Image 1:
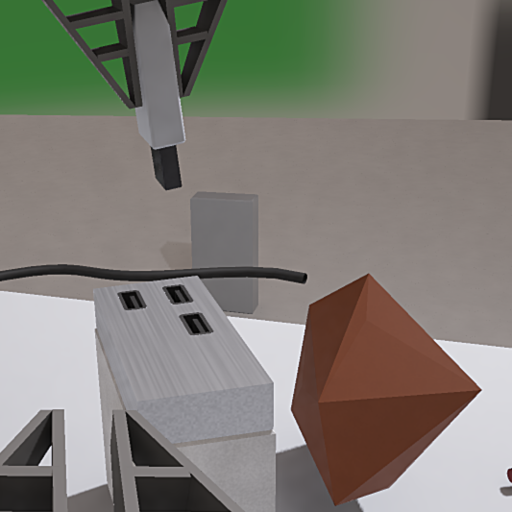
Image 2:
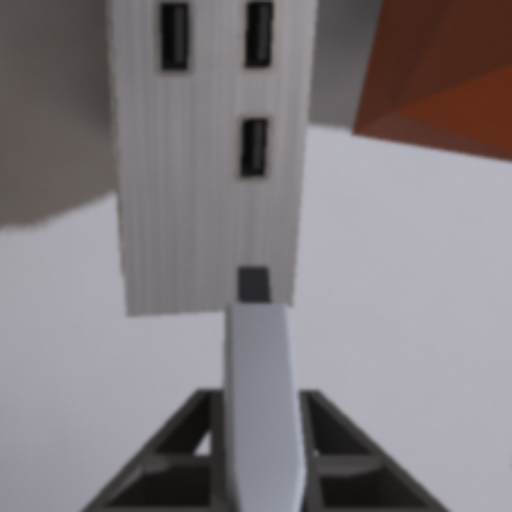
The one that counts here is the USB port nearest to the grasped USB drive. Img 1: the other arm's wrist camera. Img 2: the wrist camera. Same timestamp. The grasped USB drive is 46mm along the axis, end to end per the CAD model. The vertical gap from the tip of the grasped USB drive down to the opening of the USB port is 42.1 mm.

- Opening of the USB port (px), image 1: (195, 323)
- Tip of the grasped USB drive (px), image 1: (168, 182)
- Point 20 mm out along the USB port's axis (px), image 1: (193, 257)
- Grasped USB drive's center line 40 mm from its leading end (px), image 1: (144, 27)
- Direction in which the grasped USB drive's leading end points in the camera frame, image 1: [0.19, 0.90, 0.40]
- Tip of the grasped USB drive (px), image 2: (251, 298)
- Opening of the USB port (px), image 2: (253, 148)
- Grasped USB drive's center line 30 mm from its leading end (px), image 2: (259, 452)
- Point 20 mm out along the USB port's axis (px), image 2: (271, 208)
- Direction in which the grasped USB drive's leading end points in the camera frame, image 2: [-0.01, -0.58, 0.81]
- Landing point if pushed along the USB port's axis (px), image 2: (218, 154)
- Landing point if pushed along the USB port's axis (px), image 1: (174, 328)

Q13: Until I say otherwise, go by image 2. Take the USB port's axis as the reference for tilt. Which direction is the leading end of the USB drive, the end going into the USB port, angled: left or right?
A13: right

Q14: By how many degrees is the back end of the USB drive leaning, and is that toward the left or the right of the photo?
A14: 6°, toward the left.
